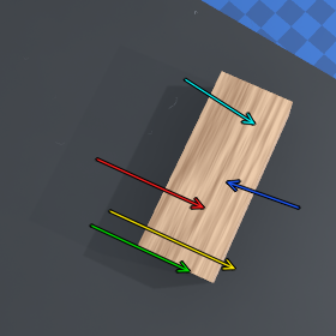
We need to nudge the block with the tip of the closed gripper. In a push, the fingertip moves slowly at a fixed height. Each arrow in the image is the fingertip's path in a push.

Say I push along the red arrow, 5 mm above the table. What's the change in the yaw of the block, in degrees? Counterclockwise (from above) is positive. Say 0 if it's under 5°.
20
